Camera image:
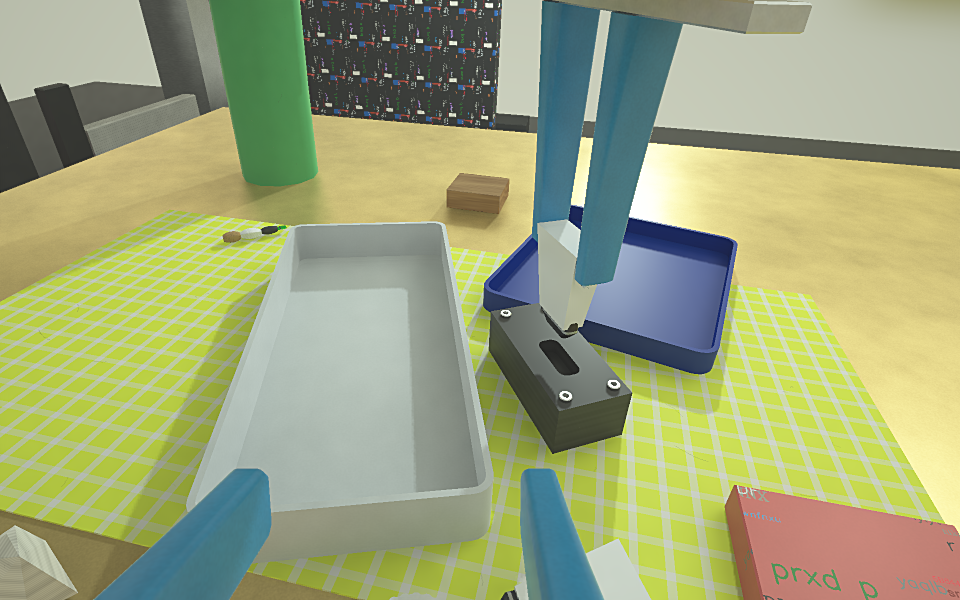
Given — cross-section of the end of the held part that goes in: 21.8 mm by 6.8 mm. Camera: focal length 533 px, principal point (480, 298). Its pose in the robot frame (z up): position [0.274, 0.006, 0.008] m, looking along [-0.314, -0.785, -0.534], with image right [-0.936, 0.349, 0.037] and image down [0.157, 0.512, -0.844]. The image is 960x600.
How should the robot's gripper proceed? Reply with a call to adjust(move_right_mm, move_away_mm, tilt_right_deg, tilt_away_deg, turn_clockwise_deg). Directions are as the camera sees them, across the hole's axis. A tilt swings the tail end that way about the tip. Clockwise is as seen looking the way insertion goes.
adjust(1.9, -5.0, 0, 0, 1)
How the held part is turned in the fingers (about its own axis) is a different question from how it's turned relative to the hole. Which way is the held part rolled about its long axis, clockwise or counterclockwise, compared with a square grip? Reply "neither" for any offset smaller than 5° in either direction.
neither
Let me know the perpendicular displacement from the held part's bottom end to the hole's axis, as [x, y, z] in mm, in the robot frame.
[1.1, 5.2, 0.0]
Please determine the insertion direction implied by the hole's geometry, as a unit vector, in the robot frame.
[0.00, 0.00, -1.00]
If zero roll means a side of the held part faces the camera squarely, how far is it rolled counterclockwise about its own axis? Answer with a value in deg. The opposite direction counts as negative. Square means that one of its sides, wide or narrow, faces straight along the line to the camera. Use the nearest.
33
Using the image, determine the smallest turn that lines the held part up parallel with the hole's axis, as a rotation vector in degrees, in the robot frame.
[0, 0, 0]
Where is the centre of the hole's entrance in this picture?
(558, 356)
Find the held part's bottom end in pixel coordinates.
(558, 328)
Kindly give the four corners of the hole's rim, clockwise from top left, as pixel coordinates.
(535, 342), (555, 338), (583, 372), (561, 377)
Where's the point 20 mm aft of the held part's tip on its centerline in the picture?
(564, 288)
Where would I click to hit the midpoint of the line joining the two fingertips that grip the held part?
(569, 259)
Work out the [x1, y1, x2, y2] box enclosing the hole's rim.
[535, 338, 583, 377]
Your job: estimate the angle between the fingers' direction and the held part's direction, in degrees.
0
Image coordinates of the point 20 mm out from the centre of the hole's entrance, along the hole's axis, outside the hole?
(564, 318)
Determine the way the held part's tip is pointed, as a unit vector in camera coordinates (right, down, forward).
[-0.04, 0.84, 0.53]
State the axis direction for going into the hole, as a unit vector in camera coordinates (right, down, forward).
[-0.04, 0.84, 0.53]
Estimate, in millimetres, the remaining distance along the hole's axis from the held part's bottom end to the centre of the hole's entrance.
11.4 mm
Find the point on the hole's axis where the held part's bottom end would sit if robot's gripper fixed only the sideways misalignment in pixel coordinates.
(561, 335)
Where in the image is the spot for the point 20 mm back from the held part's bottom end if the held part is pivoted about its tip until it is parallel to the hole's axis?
(564, 288)
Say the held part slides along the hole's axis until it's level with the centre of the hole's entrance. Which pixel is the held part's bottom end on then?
(555, 349)
